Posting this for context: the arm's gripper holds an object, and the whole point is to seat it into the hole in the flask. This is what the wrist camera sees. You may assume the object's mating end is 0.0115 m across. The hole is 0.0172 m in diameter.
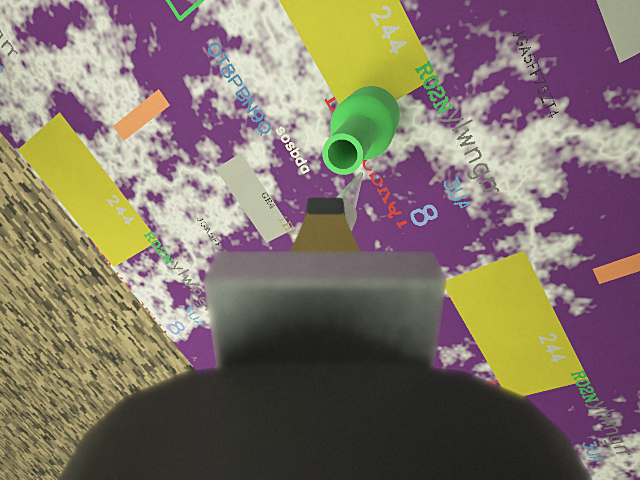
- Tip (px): [361, 173]
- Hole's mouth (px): [342, 154]
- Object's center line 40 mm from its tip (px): [346, 200]
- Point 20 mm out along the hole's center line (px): [335, 164]
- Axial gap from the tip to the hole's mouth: 18.8 mm
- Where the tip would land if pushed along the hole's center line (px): [366, 163]

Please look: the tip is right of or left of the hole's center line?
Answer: Right

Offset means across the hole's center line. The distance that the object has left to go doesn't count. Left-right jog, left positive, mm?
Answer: 13.8 mm

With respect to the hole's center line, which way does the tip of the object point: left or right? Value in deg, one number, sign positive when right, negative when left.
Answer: 0

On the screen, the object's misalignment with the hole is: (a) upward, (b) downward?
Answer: (b) downward
